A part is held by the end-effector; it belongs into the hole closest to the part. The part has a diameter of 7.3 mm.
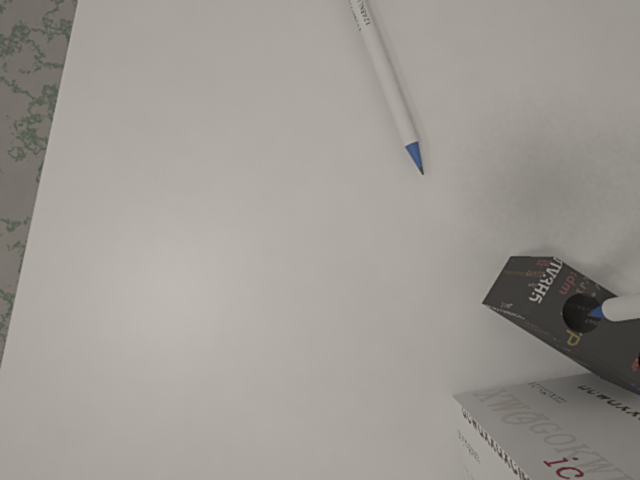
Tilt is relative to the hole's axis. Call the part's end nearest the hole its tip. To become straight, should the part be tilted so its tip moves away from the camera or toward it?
It should be tilted so its tip moves toward the camera.
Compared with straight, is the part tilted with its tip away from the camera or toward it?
It's tilted with its tip away from the camera.
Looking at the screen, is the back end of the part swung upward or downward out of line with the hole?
upward
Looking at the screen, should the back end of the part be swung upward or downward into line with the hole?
downward
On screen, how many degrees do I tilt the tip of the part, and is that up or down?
13°, up
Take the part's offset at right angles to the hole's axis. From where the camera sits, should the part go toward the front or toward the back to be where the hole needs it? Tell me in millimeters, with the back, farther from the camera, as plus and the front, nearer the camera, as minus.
-1.3 mm
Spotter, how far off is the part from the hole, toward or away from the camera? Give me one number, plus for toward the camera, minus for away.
-1.3 mm
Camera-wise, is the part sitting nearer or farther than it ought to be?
farther
